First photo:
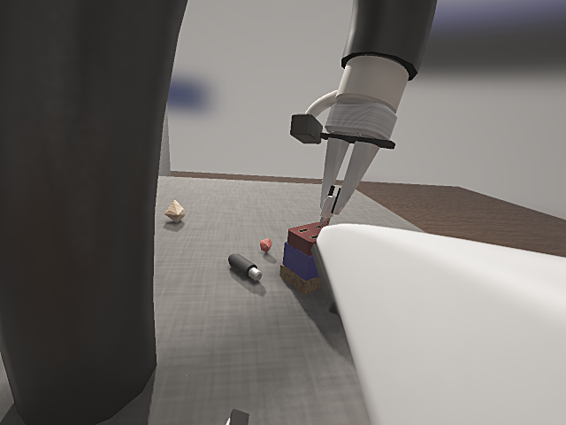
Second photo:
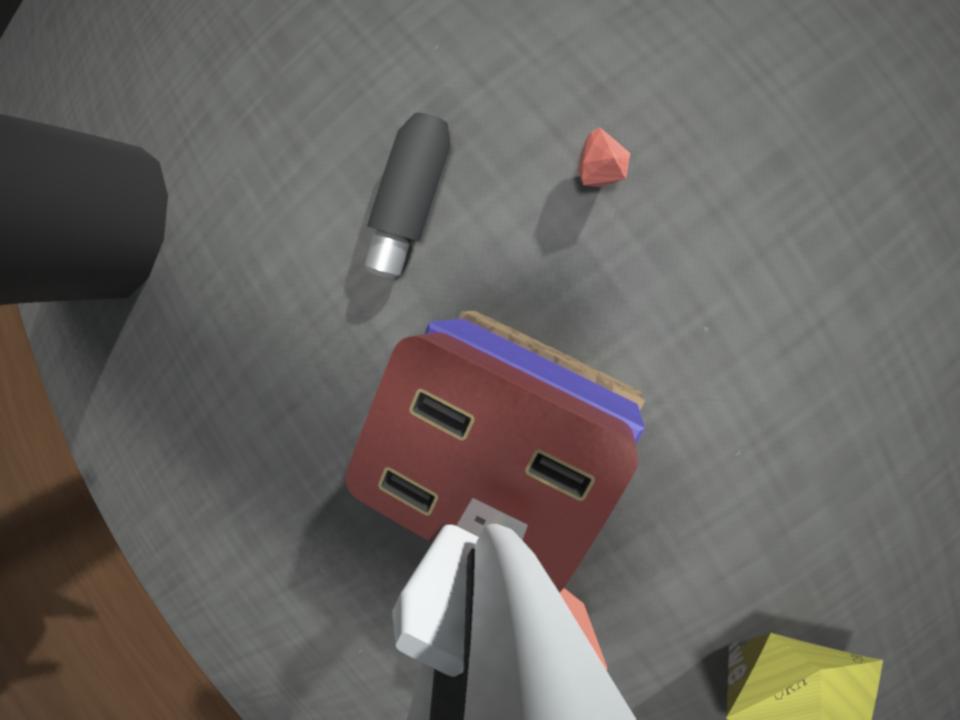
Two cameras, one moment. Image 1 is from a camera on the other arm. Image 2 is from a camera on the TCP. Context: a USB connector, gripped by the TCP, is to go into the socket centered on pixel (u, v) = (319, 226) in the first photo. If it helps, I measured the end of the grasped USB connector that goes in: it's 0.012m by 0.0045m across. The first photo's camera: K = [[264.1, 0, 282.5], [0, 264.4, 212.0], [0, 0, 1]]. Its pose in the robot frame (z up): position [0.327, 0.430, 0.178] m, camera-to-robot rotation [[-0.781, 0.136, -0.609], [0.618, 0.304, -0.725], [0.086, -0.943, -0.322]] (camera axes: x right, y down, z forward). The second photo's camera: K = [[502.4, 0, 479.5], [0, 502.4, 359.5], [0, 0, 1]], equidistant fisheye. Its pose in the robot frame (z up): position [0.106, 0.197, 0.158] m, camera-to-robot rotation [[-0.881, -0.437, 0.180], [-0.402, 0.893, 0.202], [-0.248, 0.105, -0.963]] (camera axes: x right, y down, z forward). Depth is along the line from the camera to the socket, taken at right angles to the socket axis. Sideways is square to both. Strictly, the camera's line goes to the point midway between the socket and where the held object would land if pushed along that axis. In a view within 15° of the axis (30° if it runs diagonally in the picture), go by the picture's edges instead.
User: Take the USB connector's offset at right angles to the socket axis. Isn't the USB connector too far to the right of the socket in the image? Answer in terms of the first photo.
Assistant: Yes
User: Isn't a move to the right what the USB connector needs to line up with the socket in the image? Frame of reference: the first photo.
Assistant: No
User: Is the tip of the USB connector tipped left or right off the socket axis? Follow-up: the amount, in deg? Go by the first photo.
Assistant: 8 deg left
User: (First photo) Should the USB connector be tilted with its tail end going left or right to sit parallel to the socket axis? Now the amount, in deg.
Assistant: 8 deg left
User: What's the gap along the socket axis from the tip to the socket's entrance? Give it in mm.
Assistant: 7.0 mm
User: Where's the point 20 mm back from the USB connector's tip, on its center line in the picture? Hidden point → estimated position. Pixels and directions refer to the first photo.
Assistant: (328, 210)
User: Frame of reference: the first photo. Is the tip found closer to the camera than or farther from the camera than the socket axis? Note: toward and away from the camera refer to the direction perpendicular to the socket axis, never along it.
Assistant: closer
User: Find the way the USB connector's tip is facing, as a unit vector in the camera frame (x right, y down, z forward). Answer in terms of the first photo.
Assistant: [-0.21, 0.89, 0.41]
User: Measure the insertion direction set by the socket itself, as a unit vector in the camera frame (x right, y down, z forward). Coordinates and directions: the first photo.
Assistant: [-0.09, 0.94, 0.32]
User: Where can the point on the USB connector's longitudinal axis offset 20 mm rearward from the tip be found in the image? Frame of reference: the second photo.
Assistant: (465, 583)
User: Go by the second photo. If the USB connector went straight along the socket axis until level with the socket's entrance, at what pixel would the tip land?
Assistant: (503, 505)
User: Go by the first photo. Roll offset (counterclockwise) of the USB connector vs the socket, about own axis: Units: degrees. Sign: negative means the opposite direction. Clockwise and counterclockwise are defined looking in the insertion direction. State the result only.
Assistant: 0
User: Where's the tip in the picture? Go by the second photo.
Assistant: (496, 519)
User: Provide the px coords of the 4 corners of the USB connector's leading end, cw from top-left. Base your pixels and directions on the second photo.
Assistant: (472, 497), (528, 524), (518, 540), (464, 513)
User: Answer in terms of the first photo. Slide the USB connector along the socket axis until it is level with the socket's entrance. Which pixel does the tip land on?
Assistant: (322, 231)
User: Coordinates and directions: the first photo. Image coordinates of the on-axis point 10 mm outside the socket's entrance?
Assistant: (320, 218)
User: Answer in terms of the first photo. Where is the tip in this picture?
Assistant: (323, 225)
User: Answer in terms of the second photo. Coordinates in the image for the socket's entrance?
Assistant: (559, 475)
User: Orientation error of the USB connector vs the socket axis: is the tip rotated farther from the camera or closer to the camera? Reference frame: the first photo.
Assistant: farther
